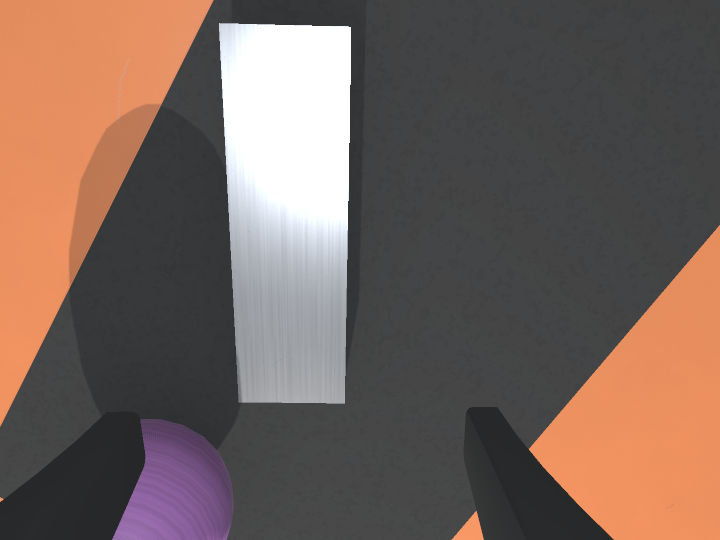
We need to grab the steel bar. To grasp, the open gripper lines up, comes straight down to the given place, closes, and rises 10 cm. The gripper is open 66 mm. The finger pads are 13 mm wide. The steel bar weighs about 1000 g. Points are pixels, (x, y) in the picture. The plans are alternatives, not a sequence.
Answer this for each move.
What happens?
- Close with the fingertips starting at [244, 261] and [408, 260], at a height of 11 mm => A finger hits the steel bar on the way in.
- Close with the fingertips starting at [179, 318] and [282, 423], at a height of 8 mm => It slips out as the fingers close.
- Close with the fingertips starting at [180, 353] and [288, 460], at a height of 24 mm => The fingers miss it, and close on air.
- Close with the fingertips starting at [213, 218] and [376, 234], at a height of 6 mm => It's held firmly, and lifts cleanly.
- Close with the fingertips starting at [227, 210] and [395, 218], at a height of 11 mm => It's held firmly, and lifts cleanly.
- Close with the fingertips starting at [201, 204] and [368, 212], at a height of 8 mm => It's held firmly, and lifts cleanly.
